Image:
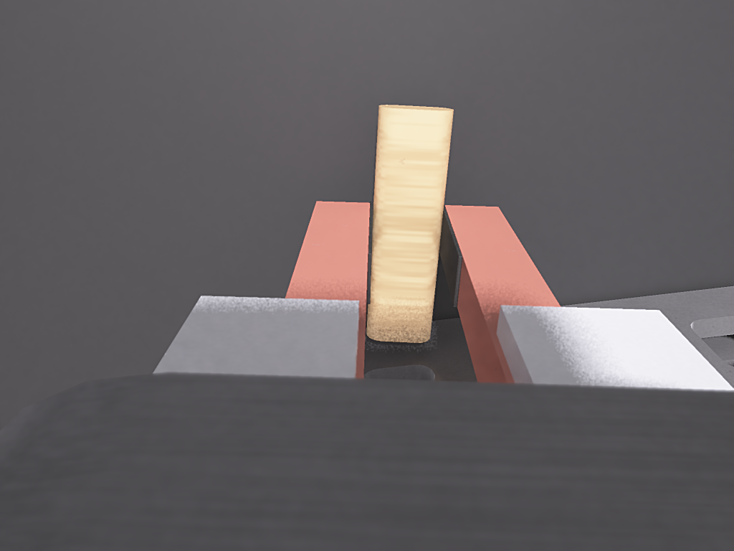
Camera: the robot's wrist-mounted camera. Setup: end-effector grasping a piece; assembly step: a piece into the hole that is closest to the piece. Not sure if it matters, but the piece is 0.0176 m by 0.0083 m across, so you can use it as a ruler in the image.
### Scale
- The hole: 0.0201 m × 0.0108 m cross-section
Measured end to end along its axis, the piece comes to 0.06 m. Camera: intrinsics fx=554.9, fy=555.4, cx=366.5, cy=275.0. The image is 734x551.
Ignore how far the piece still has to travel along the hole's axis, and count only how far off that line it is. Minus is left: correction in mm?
-2 mm
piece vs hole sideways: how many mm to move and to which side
2 mm, left
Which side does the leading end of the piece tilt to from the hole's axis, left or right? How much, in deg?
left, 10°
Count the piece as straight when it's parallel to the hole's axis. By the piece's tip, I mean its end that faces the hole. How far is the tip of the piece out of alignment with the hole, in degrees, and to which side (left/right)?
10 degrees, left
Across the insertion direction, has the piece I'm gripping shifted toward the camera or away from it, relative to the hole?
It has shifted away from the camera.
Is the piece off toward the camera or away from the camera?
away from the camera
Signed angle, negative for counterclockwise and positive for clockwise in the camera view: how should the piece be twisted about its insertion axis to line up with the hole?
-2°
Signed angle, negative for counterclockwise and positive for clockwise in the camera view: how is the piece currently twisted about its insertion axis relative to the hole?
2°
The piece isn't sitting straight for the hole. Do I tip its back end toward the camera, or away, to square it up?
Toward
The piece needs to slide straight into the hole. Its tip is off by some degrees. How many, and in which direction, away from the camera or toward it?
6 degrees, toward the camera.
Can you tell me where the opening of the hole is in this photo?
(397,379)
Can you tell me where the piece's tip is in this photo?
(398,334)
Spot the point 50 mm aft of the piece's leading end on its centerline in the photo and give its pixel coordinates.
(412,151)
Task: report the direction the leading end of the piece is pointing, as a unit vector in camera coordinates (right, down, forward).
[-0.05, 0.92, 0.38]
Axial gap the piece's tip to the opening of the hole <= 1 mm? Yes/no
no
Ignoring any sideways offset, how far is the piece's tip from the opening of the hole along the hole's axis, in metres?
0.007 m
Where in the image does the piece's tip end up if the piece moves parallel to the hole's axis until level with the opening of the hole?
(400,355)
